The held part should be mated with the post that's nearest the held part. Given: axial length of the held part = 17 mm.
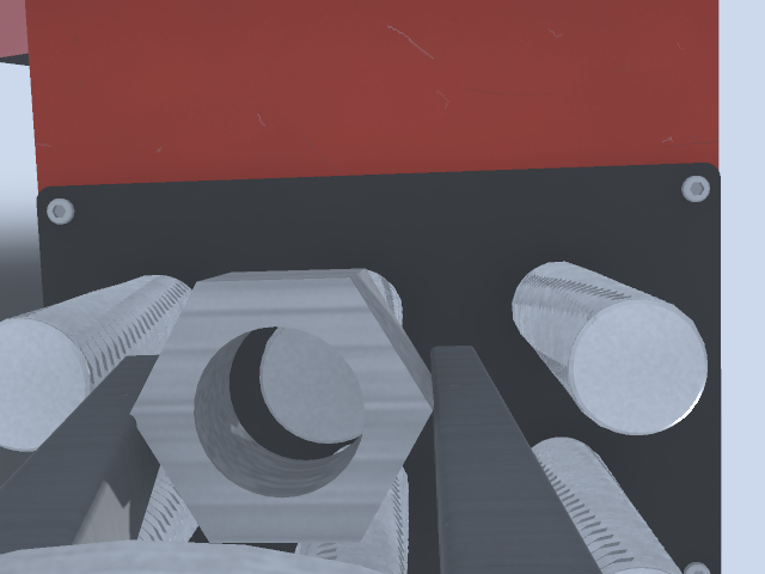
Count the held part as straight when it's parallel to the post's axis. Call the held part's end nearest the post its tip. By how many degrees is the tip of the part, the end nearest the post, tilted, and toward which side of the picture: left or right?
3° to the right
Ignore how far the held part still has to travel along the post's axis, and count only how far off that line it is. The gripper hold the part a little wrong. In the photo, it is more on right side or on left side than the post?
Left side
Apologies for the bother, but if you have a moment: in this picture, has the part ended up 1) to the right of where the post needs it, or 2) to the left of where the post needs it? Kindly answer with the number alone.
2
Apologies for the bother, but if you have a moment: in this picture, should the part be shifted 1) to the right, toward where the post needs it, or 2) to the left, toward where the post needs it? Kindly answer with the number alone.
1
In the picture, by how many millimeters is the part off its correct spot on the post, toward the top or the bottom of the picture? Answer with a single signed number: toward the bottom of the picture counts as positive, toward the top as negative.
+0.8 mm
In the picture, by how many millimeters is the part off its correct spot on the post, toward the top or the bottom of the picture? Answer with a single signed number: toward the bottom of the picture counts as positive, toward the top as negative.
+0.8 mm
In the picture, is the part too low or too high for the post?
It's too low in the picture.
